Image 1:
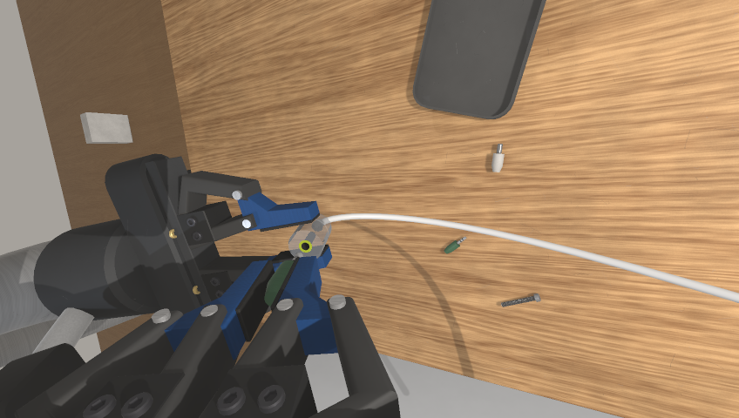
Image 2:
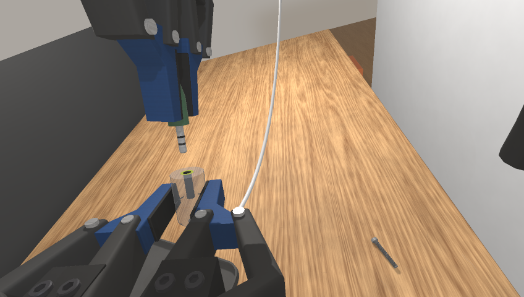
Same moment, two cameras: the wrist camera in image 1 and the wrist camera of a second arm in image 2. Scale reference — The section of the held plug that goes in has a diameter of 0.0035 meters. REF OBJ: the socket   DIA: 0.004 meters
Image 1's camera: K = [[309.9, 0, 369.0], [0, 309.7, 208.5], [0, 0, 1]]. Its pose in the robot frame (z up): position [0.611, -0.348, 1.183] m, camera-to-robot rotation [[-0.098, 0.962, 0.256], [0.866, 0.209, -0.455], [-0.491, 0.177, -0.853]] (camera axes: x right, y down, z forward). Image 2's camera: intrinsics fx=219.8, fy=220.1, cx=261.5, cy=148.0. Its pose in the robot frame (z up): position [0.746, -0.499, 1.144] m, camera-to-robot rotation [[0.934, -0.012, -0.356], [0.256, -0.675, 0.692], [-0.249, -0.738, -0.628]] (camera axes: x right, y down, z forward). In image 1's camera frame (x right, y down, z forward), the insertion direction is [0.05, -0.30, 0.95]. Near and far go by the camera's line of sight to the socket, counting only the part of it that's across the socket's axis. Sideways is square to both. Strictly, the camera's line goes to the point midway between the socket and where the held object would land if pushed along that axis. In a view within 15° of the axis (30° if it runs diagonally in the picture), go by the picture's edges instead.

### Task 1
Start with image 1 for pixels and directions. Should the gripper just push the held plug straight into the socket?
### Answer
Yes. It's lined up and straight, so push it straight in.
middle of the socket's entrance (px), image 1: (305, 246)
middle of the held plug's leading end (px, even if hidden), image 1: (299, 255)
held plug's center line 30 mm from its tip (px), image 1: (277, 292)
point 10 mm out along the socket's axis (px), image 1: (300, 255)
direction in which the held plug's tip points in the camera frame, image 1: [0.05, -0.30, 0.95]
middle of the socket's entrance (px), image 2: (187, 172)
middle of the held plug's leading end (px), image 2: (183, 152)
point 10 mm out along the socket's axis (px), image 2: (184, 153)
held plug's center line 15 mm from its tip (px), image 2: (178, 122)
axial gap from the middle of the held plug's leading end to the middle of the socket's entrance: 10.6 mm
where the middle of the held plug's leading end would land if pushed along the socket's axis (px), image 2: (186, 172)
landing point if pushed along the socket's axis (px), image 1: (305, 245)
